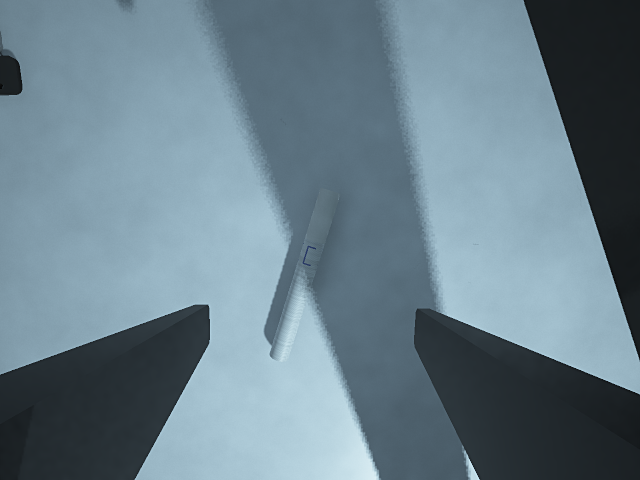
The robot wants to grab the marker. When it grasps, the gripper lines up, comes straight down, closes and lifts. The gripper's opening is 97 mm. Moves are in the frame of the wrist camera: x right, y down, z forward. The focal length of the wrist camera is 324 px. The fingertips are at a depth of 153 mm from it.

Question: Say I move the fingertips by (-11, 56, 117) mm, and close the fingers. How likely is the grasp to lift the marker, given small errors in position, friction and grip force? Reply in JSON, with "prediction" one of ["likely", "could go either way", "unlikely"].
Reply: {"prediction": "likely"}

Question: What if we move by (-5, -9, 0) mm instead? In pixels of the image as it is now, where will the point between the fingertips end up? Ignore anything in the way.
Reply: (301, 306)

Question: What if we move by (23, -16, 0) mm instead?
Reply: (362, 291)
